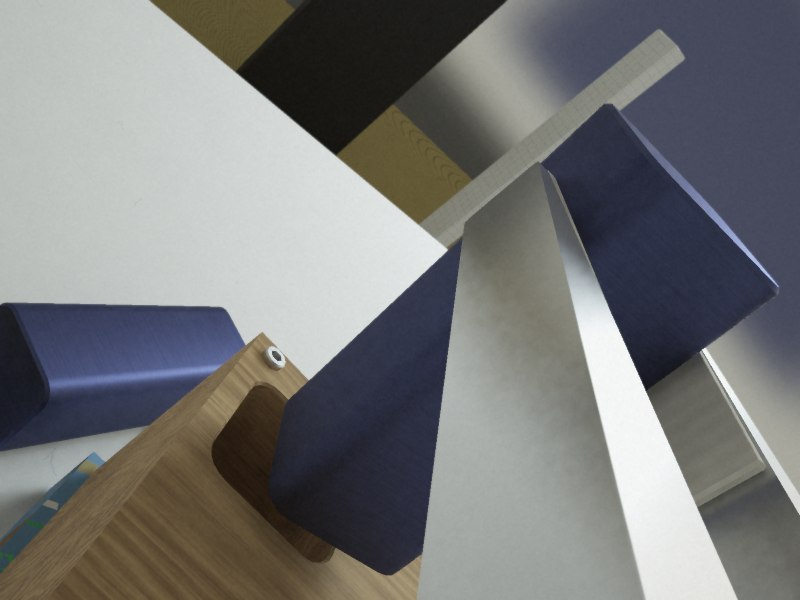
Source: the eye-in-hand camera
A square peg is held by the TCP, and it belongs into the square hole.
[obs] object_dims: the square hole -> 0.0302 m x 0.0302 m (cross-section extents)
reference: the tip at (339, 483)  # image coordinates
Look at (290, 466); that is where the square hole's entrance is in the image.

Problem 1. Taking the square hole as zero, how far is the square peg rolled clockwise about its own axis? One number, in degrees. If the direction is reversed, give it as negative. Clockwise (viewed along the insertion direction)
-13
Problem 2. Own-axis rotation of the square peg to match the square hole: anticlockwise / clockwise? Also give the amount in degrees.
13 degrees clockwise
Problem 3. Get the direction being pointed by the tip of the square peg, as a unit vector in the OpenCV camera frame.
[-0.68, 0.63, 0.38]
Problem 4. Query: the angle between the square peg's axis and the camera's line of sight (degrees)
54
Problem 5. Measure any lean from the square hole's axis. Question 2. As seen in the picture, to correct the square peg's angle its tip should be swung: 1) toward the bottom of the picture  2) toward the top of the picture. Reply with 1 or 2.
2
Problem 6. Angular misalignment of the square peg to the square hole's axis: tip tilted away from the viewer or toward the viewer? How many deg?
3 degrees away
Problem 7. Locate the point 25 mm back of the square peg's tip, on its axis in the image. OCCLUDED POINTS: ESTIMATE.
(431, 407)
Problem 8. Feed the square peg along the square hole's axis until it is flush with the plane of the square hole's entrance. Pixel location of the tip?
(309, 504)
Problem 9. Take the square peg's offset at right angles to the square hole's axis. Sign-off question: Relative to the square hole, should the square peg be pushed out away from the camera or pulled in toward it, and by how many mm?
Out away from the camera, 1.6 mm
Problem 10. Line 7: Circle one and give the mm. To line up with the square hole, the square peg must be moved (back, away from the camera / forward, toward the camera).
Back, away from the camera, 1.6 mm
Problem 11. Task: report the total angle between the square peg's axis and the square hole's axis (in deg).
5
